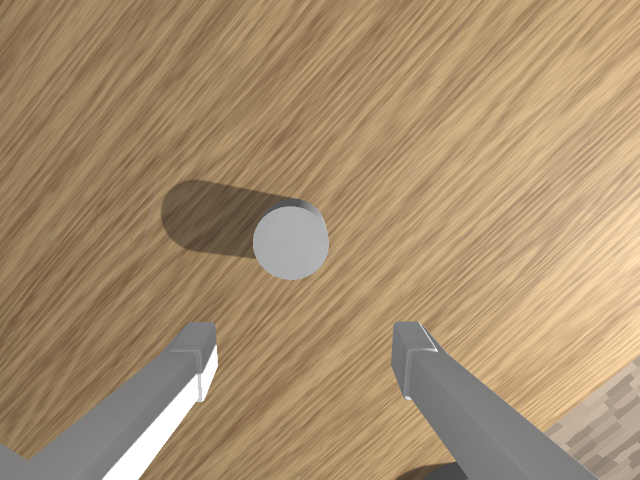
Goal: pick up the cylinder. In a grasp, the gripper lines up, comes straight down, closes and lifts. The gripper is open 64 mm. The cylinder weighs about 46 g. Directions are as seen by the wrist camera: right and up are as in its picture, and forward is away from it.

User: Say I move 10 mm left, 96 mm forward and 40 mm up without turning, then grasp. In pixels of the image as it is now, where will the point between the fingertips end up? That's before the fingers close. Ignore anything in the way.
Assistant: [294, 238]

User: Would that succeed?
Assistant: Yes.
